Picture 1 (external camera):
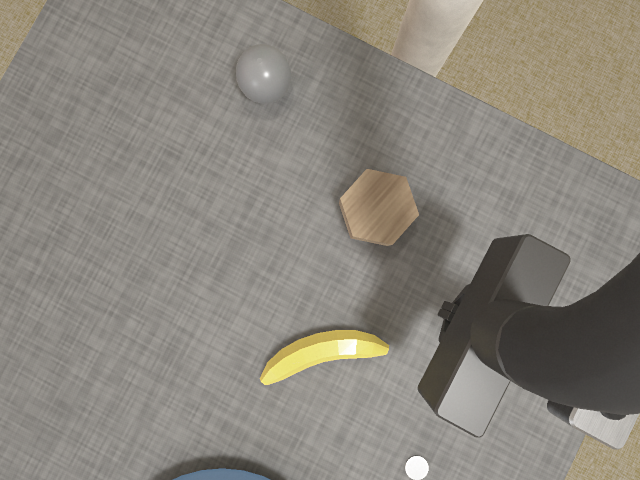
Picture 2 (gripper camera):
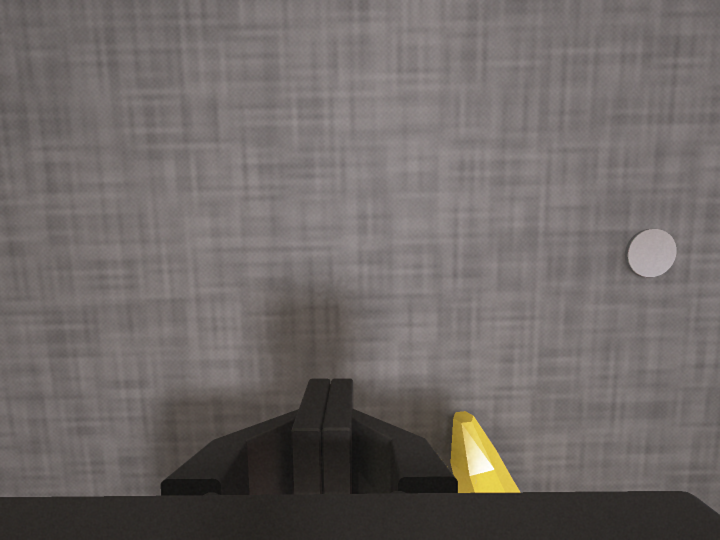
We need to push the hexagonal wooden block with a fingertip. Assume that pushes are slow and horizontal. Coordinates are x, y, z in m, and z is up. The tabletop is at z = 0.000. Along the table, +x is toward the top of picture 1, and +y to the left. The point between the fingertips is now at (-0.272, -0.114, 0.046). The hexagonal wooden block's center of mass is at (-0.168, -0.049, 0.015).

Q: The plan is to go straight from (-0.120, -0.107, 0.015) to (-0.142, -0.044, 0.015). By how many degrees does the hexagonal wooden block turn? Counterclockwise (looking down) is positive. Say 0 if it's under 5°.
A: 37
